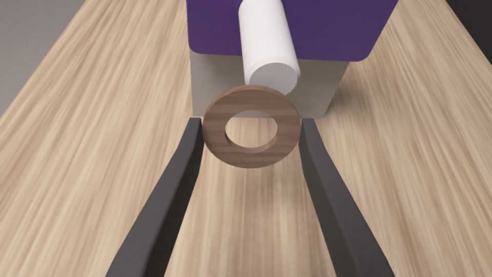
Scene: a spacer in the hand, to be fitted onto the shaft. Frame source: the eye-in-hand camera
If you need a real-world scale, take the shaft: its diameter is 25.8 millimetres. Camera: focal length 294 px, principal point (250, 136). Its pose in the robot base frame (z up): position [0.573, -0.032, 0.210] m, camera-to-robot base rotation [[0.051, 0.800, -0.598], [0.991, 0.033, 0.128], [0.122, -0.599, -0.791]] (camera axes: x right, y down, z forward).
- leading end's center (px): (251, 127)
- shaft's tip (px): (273, 81)
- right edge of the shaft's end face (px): (297, 78)
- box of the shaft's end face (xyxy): [249, 62, 297, 98]
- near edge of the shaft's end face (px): (271, 62)
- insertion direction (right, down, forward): [-0.08, -0.80, 0.59]
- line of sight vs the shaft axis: 44°
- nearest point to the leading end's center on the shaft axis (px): (275, 94)
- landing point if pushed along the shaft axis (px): (250, 115)
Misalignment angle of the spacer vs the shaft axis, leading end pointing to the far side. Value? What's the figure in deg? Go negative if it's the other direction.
+16
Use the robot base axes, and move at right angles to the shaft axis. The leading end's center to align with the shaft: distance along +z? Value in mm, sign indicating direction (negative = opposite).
+23.5
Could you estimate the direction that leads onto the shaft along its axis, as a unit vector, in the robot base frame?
[-1.00, -0.03, 0.00]
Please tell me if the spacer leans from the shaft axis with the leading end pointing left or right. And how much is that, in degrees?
1° right
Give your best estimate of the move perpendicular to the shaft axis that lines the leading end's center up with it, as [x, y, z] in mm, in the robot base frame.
[-0.2, 7.8, 23.5]
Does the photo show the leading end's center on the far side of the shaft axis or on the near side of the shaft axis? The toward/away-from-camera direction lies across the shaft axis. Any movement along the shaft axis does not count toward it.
far side
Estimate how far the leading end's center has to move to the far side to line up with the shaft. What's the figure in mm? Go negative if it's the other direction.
-20.9
